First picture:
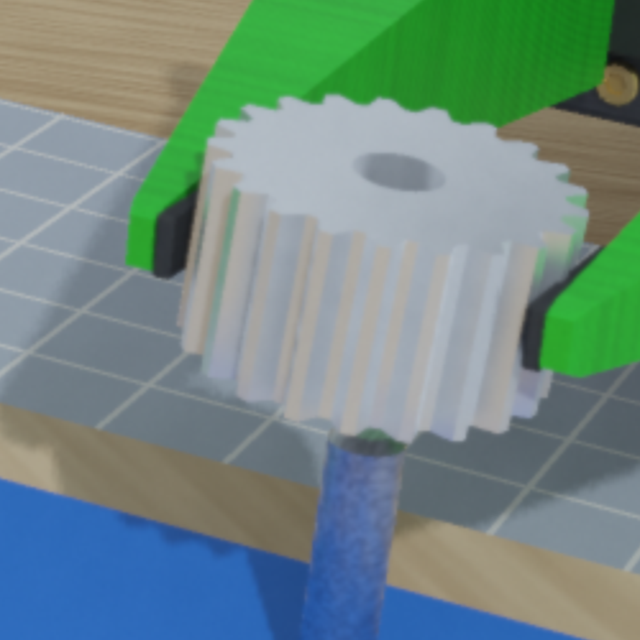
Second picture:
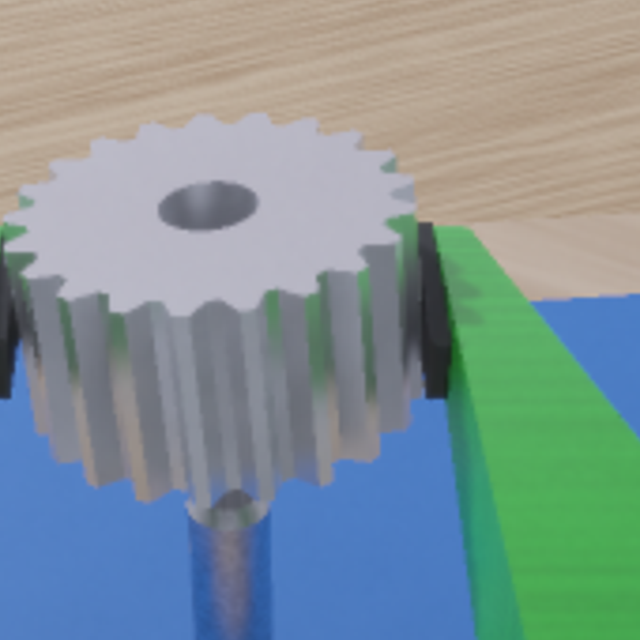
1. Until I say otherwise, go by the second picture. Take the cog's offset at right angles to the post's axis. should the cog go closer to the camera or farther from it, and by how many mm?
closer to the camera, 3.3 mm
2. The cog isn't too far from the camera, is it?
Yes, it is.
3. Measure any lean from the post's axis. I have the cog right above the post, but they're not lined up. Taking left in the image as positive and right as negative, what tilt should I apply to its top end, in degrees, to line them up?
-3°
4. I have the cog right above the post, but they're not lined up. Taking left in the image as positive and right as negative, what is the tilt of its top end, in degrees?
3°
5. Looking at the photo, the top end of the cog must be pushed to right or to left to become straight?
right
